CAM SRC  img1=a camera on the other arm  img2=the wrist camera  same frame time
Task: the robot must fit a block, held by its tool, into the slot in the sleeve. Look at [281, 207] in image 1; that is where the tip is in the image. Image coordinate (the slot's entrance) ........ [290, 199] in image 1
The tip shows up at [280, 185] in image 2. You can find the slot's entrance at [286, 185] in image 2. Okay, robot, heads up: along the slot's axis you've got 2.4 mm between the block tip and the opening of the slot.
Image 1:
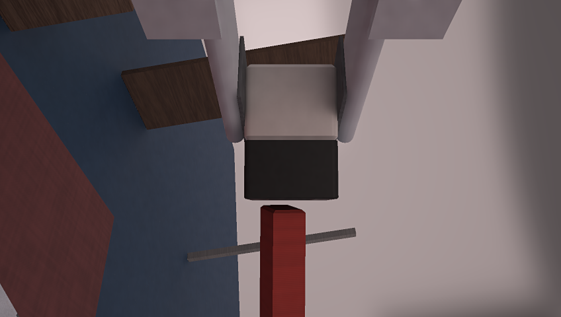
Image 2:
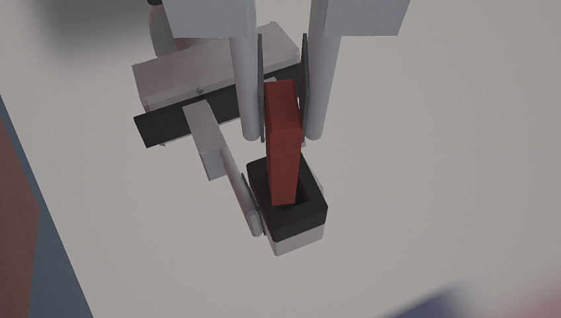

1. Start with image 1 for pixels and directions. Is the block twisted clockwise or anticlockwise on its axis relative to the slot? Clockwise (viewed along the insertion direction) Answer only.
clockwise
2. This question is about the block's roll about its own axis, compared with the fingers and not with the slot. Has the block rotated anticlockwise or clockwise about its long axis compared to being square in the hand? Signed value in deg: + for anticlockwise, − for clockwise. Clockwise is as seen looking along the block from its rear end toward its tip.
6.7
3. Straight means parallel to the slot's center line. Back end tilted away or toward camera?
away
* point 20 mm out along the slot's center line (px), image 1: [290, 263]
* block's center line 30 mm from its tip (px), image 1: [281, 301]
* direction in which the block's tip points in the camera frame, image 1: [0.01, -1.00, 0.01]
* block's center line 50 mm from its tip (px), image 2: [281, 134]
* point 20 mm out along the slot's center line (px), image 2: [285, 164]
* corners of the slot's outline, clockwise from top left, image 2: [265, 171], [289, 162], [307, 200], [282, 209]
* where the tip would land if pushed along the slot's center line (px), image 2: [280, 187]
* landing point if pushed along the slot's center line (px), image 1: [281, 199]
